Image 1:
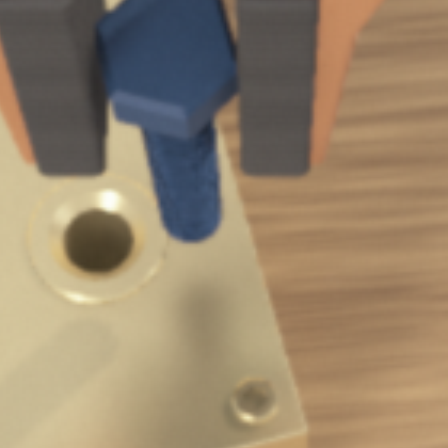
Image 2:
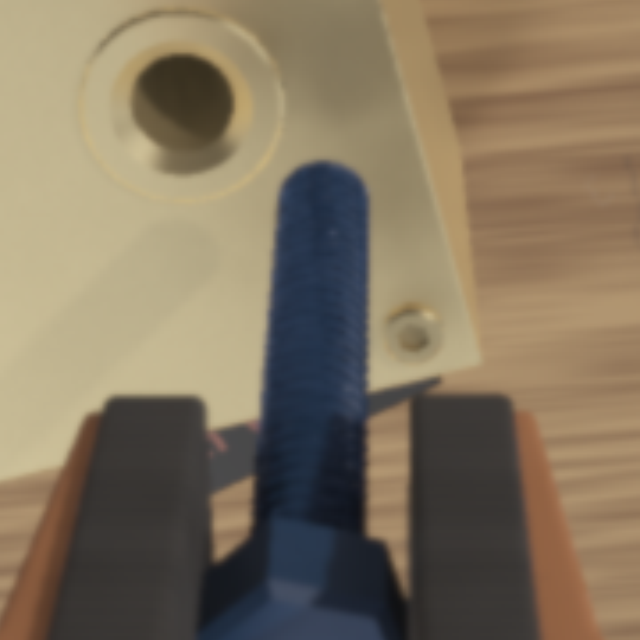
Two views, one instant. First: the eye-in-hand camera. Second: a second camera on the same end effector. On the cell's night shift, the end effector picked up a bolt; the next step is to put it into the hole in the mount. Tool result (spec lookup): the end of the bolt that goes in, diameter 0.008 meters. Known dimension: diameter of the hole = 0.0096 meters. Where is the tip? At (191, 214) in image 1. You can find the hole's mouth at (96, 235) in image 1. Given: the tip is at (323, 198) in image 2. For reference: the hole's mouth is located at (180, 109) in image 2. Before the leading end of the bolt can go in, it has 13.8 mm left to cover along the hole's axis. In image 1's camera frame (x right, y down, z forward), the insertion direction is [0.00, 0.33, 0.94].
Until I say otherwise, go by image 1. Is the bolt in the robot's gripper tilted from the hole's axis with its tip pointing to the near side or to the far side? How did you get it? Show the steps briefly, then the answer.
If it were straight, the bolt would be seen about 24° from end-on
It's seen about 16° from end-on
Its back end leans 24 - 16 = 8° to the near side, so its tip points to the far side
Answer: far side
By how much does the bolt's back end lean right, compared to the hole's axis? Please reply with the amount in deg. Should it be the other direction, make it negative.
-1
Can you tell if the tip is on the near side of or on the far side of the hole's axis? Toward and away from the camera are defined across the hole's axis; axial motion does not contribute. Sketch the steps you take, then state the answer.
Image 1: tip at (191, 214), hole at (96, 235)
Image 2: tip at (323, 198), hole at (180, 109)
Let g be the gap along the axis, d the offset away from image 1's camera, and s the offset to the right in image 1
s ≈ 12.4 mm
In image 1 it looks 0.0 mm out along the axis: 0.41 g + 0.91 d - 0.06 s = 0.0
In image 2 it looks 4.1 mm out along the axis: 0.35 g - 0.84 d - 0.42 s = 4.1
Solving: g = 13.7 mm, d = -5.4 mm
Answer: near side
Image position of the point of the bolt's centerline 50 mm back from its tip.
(169, 69)
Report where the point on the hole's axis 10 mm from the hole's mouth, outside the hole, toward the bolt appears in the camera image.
(89, 203)
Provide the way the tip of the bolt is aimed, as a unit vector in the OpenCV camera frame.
[0.00, 0.18, 0.98]
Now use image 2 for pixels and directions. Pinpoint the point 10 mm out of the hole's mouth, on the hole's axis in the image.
(169, 148)
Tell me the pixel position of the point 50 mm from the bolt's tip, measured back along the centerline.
(305, 601)
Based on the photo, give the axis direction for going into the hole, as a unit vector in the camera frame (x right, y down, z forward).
[0.00, -0.53, 0.85]
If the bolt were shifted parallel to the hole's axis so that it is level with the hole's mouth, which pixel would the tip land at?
(327, 140)
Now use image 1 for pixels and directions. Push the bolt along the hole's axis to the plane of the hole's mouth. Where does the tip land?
(195, 257)
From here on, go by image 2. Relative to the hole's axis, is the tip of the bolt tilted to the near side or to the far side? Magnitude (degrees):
near side, 8 degrees
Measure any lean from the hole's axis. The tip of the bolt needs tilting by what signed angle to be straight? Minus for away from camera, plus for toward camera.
-8°
